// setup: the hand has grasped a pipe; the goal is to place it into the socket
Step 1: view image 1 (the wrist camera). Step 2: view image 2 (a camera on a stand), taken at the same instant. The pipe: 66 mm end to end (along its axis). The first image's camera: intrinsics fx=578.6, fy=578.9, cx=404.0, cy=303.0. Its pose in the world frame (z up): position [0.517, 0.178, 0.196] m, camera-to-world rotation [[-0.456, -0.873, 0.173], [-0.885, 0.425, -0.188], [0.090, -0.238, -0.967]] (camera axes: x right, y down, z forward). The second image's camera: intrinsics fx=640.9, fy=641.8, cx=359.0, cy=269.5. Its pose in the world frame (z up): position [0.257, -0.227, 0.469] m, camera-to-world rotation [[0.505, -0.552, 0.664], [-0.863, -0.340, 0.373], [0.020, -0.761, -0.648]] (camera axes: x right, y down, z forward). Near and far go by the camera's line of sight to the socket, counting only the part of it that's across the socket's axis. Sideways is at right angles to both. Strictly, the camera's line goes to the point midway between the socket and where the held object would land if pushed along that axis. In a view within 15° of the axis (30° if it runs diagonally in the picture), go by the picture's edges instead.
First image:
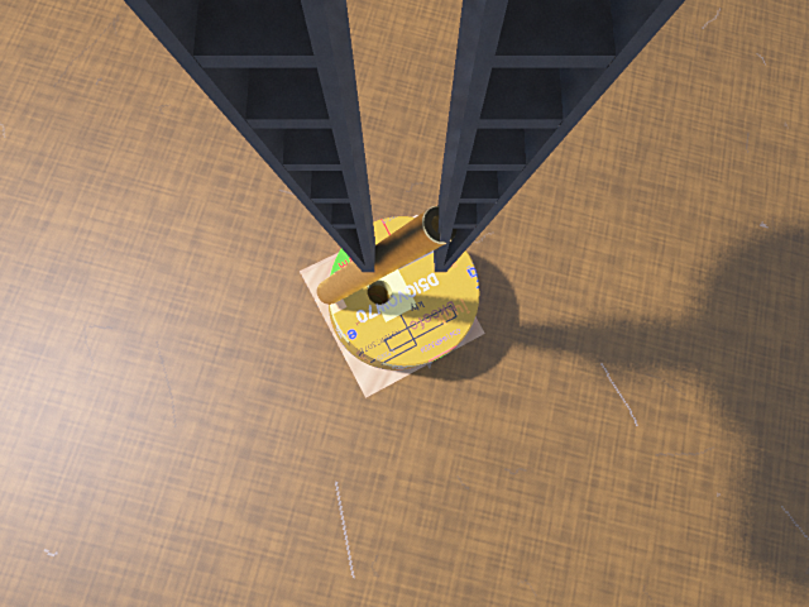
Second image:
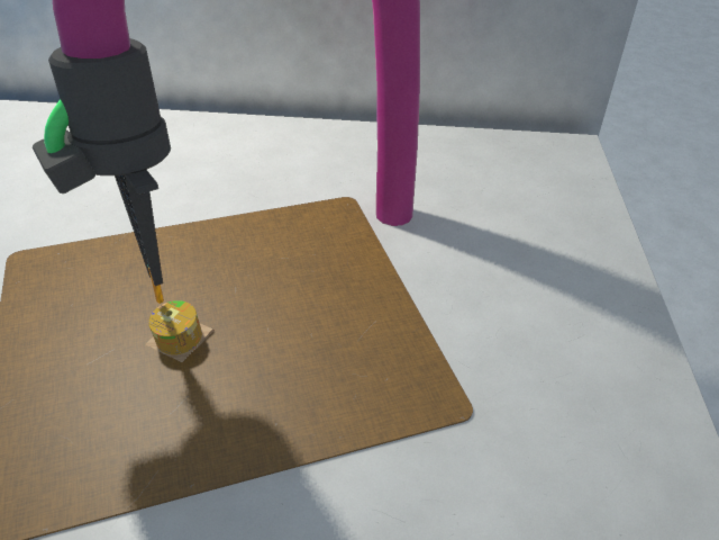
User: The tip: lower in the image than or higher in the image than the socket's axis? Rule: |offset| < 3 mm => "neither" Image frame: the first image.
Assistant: neither
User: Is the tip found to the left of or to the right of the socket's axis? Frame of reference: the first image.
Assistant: left
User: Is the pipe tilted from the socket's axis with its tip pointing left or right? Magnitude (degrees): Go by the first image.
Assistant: left, 17°
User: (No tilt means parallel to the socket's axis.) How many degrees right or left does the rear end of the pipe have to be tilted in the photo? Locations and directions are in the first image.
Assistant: 17° left.
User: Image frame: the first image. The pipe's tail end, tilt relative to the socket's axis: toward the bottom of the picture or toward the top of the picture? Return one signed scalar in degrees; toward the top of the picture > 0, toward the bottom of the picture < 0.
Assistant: 1
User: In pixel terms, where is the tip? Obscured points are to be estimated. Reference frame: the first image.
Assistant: [328, 292]
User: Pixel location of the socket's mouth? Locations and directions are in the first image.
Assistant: [379, 292]
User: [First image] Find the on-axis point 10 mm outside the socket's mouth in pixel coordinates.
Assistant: [383, 285]
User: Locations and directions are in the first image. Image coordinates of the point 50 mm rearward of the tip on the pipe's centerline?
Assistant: [402, 247]
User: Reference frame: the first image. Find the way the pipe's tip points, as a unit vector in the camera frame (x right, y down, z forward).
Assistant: [-0.42, 0.17, 0.89]
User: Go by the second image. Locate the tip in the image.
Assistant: [160, 300]
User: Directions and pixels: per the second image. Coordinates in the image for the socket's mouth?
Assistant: [168, 313]
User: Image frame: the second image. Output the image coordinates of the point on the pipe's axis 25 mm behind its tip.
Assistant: [157, 287]
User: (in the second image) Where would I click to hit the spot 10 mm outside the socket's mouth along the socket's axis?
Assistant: [166, 306]
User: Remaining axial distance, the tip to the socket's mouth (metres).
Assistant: 0.0060 m
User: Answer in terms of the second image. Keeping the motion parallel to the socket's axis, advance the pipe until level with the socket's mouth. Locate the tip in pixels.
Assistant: [161, 304]
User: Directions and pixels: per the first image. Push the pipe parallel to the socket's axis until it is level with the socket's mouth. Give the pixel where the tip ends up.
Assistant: [328, 295]
